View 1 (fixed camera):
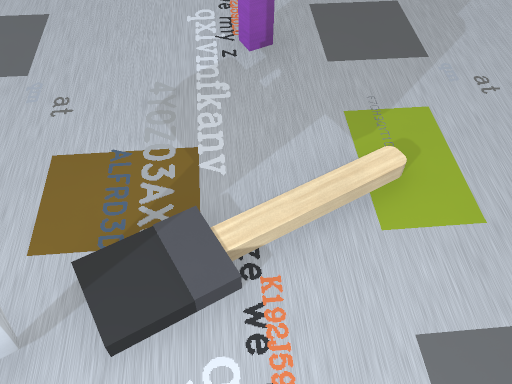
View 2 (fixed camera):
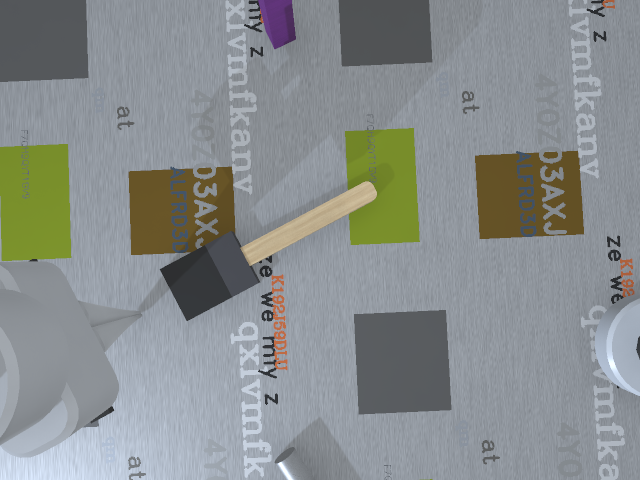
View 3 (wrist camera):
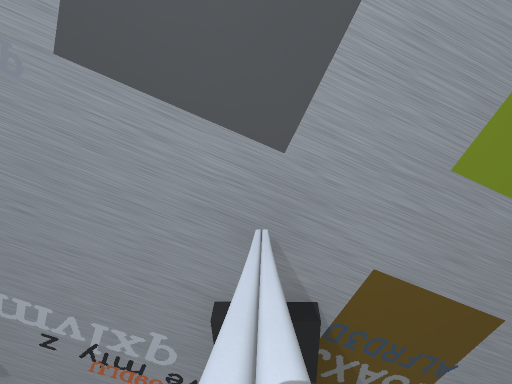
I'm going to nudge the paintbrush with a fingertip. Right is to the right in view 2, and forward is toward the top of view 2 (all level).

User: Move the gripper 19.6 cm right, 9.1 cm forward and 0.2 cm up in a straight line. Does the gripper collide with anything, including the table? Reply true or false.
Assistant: true
